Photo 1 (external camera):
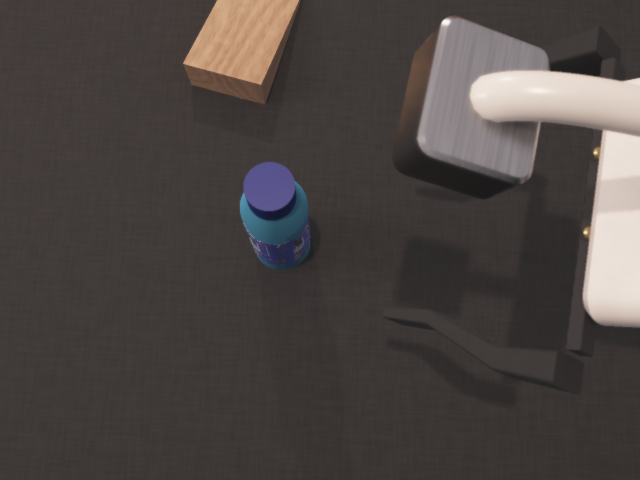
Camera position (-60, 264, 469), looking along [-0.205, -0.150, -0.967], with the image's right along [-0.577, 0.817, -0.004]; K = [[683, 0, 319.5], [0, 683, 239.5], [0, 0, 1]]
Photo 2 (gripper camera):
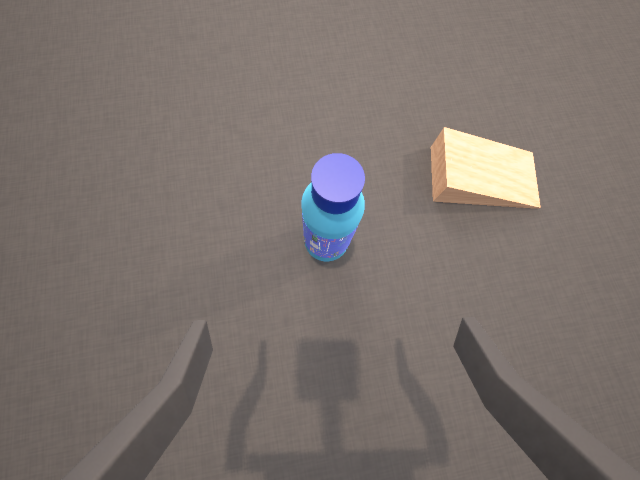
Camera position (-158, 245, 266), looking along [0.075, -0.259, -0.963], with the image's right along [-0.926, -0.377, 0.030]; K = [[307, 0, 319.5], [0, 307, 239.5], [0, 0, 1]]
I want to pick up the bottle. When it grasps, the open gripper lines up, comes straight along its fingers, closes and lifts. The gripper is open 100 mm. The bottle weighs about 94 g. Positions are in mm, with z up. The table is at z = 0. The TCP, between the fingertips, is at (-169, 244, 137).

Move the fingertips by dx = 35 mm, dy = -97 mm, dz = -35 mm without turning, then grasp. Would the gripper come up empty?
No.
